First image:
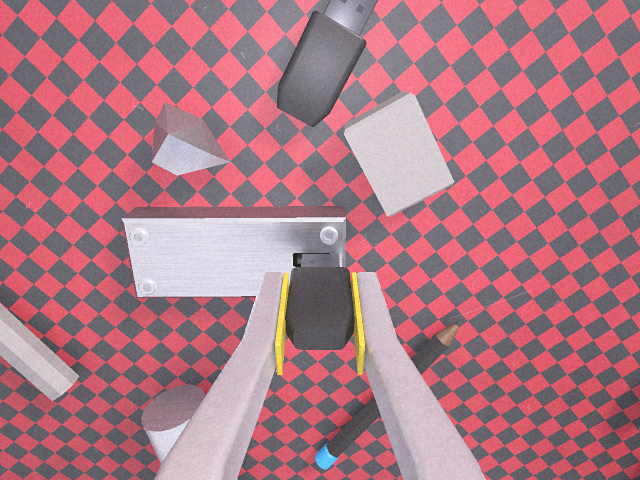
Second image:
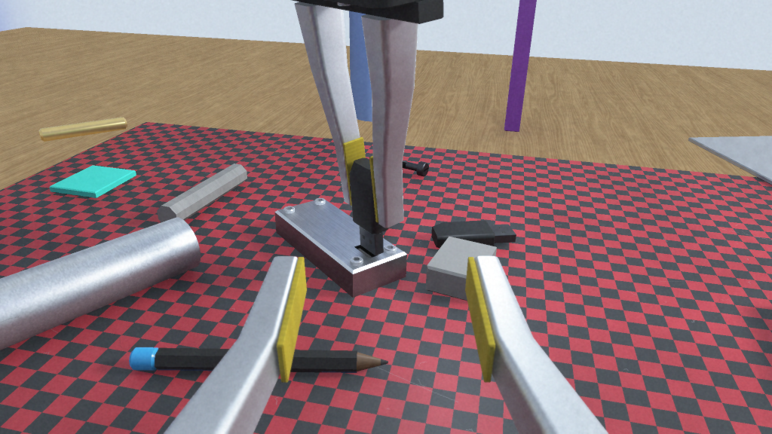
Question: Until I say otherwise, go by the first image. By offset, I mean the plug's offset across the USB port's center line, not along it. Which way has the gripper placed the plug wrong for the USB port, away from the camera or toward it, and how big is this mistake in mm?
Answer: Toward the camera, 1 mm.

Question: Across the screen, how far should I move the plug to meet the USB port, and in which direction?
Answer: 3 mm to the left

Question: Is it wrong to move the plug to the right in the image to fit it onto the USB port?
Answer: Yes

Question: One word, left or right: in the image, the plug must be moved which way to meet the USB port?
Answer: left

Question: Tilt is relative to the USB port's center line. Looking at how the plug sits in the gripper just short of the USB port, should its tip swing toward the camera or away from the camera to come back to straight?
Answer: Its tip should swing 4° away from the camera.

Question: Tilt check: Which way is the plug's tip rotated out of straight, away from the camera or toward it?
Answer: The tip is rotated 4° toward the camera.

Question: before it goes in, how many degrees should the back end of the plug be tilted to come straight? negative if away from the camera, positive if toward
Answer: +4°
